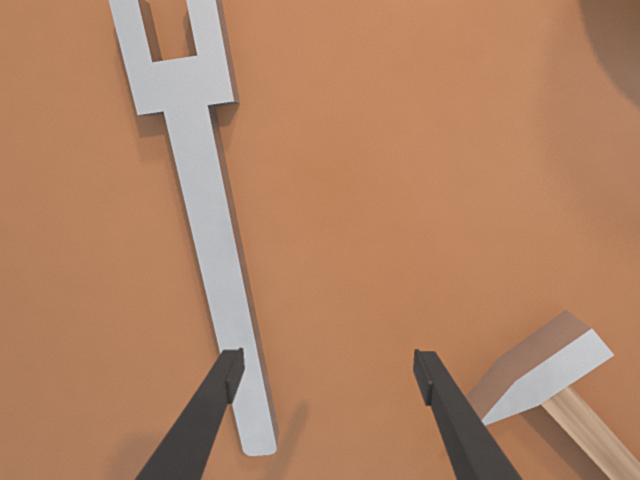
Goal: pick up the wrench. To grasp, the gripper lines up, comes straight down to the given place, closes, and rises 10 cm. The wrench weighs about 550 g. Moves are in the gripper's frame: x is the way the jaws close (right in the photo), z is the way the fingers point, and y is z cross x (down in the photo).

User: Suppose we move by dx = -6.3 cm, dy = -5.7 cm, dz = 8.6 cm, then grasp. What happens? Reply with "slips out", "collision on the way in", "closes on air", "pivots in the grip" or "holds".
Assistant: pivots in the grip

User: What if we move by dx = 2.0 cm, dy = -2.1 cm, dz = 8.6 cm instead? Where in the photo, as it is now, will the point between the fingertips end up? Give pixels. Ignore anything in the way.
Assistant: [367, 222]

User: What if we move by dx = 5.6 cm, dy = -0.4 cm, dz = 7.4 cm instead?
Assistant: [442, 263]
